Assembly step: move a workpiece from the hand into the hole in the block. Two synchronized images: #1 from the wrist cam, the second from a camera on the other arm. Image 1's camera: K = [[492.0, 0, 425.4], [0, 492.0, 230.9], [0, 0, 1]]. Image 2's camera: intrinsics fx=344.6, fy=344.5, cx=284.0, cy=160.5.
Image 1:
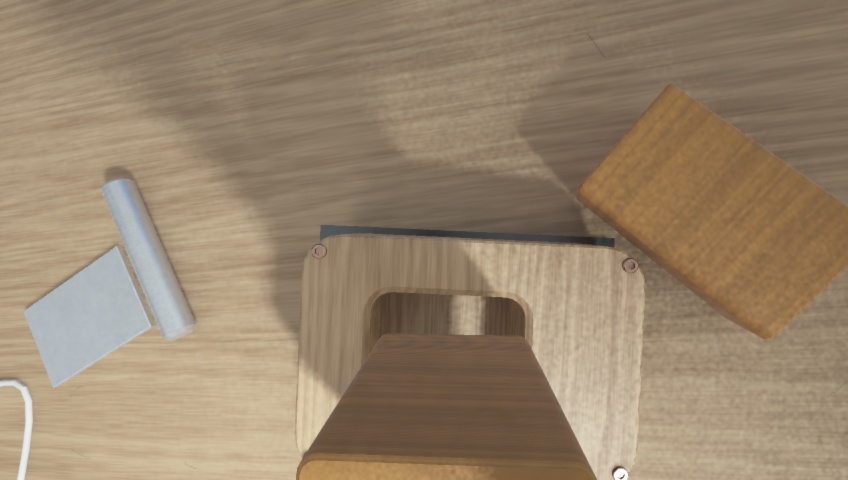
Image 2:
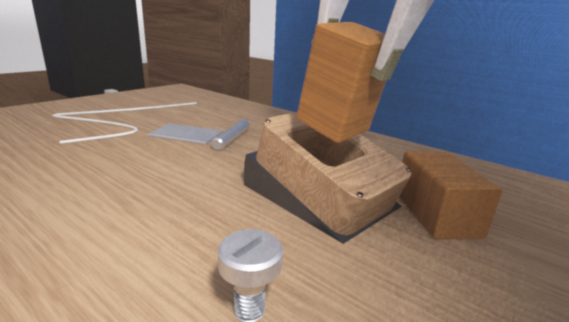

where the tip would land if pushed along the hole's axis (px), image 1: (450, 387)
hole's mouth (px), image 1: (445, 374)
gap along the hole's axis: 18 mm
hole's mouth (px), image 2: (327, 141)
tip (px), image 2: (332, 124)
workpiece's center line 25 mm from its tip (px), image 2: (341, 93)
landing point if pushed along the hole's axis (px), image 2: (325, 143)

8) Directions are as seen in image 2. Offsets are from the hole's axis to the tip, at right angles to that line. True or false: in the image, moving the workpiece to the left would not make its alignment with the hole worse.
False
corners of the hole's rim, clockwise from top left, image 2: (284, 131), (325, 121), (368, 151), (329, 166)

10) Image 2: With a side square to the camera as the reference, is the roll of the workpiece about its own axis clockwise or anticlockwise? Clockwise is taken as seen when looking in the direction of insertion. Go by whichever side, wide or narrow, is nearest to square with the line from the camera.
clockwise
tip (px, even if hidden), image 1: (452, 408)
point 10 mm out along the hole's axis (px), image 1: (446, 384)
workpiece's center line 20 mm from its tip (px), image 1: (451, 443)

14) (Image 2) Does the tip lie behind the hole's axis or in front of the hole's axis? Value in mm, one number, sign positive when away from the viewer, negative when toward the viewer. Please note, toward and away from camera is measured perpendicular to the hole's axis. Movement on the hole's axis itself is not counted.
-4
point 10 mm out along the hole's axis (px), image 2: (331, 131)

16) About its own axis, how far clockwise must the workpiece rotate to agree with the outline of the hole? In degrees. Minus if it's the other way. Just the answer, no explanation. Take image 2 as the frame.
+3

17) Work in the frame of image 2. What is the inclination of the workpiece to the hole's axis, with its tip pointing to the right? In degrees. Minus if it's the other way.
+4

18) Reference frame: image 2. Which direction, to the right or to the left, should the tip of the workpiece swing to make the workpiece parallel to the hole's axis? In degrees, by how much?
left, 4 deg
